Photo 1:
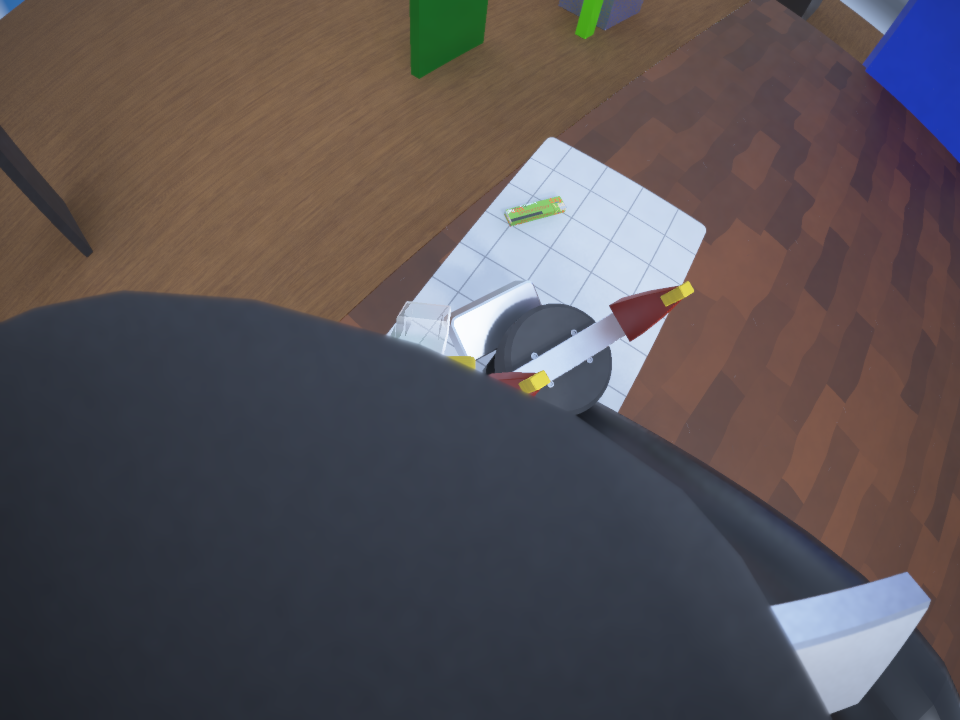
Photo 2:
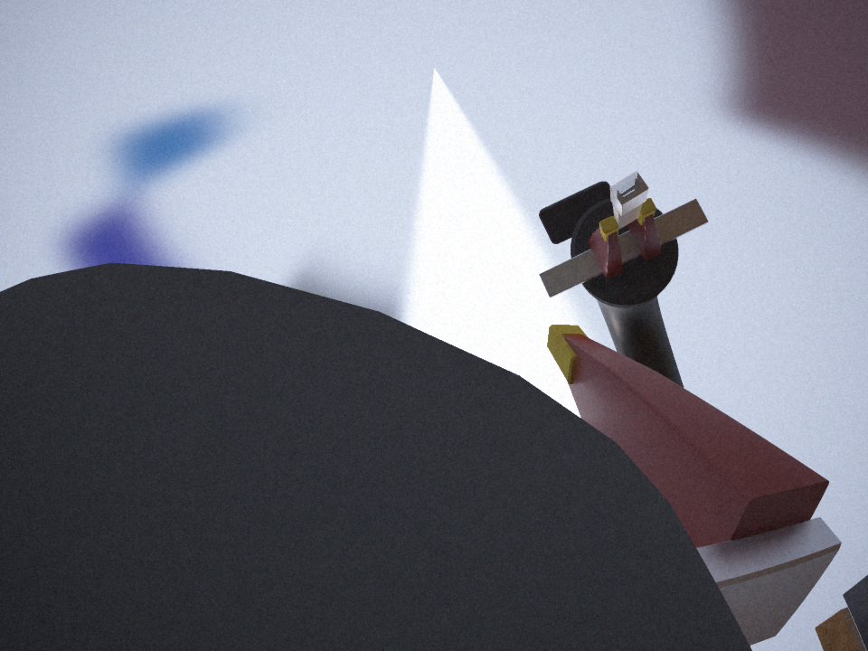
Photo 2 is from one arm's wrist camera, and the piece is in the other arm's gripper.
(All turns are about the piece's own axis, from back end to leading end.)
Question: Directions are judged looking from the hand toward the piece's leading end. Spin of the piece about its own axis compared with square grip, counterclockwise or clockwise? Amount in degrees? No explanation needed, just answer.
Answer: Clockwise, 6°
